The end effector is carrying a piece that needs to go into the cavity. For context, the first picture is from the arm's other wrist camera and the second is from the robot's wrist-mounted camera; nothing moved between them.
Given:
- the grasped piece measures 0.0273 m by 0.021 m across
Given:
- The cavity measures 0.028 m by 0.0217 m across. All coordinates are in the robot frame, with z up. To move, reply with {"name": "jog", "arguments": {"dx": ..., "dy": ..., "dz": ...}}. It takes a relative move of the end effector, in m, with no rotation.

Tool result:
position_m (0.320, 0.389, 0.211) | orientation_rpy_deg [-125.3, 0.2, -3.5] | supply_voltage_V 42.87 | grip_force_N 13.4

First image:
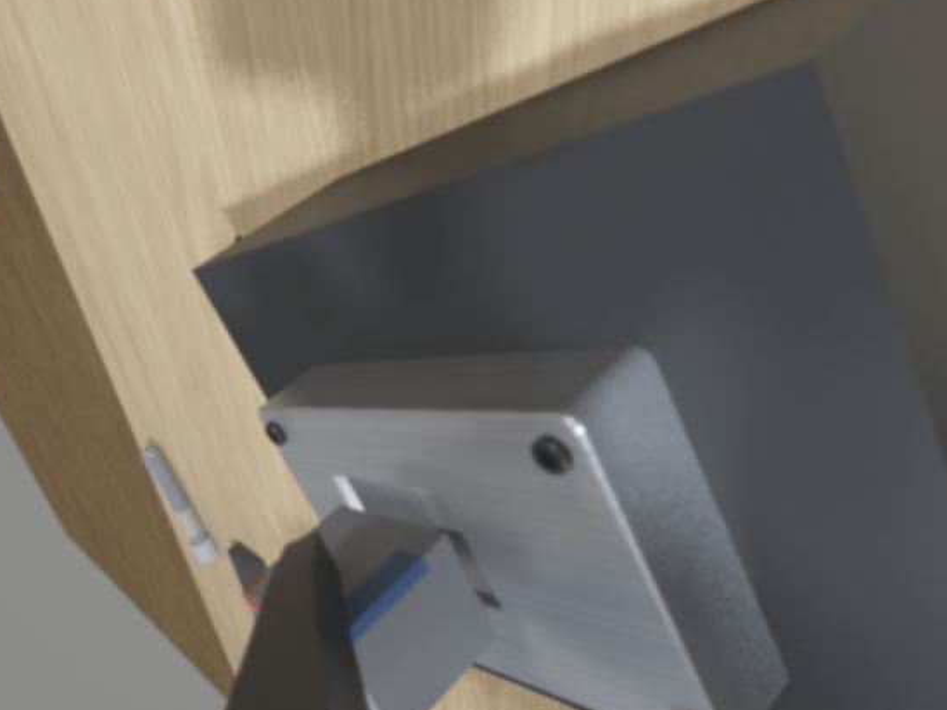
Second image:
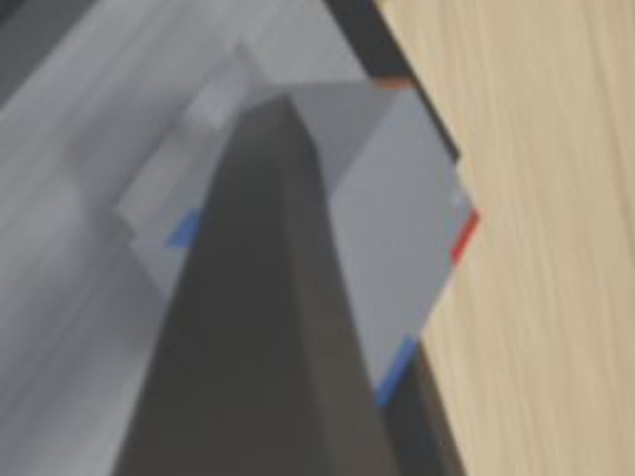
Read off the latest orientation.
[-125.3, 0.2, -3.5]
